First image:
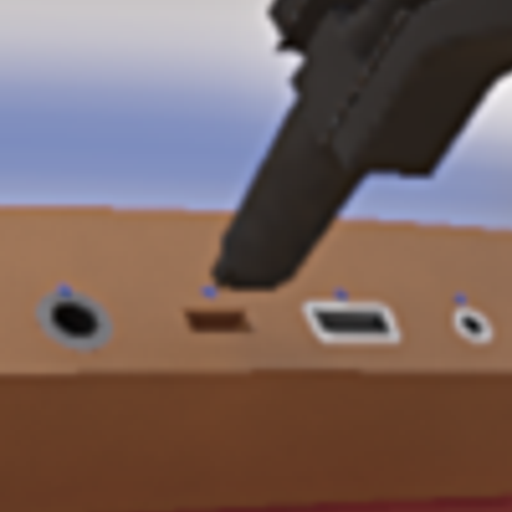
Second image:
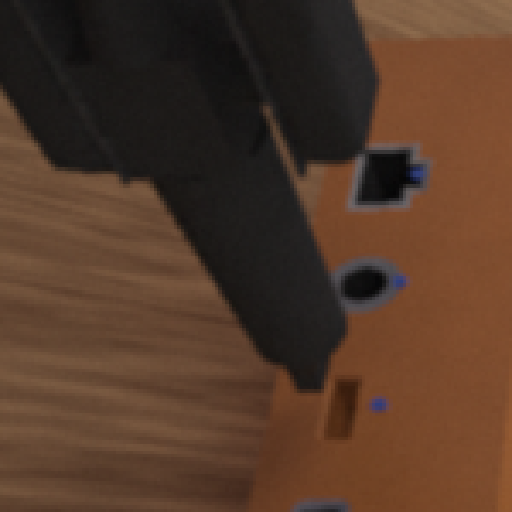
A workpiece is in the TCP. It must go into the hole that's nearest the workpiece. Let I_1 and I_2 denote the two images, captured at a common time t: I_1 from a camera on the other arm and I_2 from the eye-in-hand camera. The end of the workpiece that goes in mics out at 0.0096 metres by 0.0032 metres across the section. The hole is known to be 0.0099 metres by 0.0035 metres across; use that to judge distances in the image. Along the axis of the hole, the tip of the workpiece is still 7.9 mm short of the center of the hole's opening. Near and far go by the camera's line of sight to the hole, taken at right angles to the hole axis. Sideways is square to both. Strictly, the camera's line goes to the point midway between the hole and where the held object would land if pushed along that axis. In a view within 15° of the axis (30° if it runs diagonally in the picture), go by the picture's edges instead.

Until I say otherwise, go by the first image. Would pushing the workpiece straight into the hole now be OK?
Yes. It's lined up and straight, so guide it straight in.
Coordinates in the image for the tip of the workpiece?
[242, 282]
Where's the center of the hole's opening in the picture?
[219, 320]
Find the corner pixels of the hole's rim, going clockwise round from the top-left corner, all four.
[184, 310], [246, 310], [254, 329], [192, 329]
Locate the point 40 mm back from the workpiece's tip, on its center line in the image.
[375, 68]
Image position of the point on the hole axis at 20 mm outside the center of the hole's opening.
[279, 222]
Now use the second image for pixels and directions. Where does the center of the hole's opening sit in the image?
[340, 407]
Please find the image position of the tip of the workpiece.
[317, 363]
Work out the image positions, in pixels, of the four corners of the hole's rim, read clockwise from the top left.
[332, 378], [359, 377], [348, 437], [320, 438]
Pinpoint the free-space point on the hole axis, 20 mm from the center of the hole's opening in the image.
[279, 288]
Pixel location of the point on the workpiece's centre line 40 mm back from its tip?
[162, 59]
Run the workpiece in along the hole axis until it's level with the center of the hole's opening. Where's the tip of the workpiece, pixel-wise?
[340, 407]
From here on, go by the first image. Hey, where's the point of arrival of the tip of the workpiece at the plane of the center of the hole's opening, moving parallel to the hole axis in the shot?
[219, 320]
